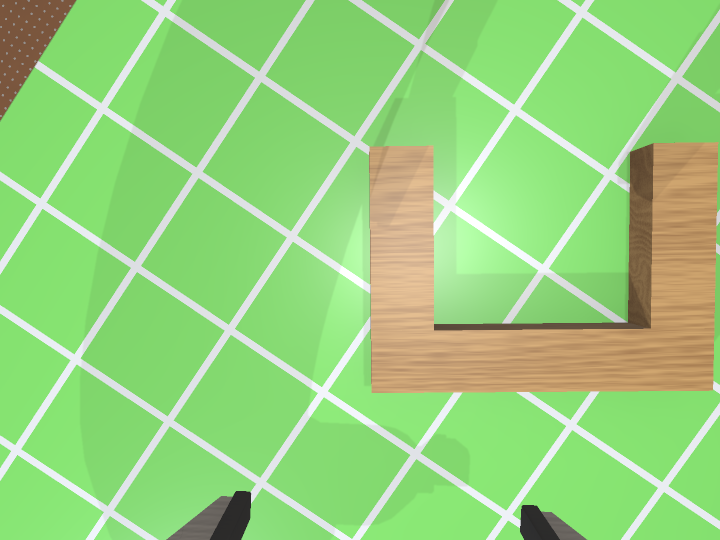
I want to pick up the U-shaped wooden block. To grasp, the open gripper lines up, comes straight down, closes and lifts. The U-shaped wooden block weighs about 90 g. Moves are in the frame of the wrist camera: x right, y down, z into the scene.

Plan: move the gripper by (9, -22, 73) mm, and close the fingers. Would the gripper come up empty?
Yes

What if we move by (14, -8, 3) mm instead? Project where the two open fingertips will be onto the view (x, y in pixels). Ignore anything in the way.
(299, 475) and (563, 488)

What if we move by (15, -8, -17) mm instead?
(293, 507) and (598, 522)

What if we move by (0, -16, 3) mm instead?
(253, 448) and (516, 460)

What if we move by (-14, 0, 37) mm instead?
(237, 456) and (450, 466)

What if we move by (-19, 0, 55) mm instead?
(237, 439) and (431, 448)

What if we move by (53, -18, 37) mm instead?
(411, 409) and (624, 419)

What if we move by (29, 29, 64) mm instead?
(351, 497) and (536, 506)
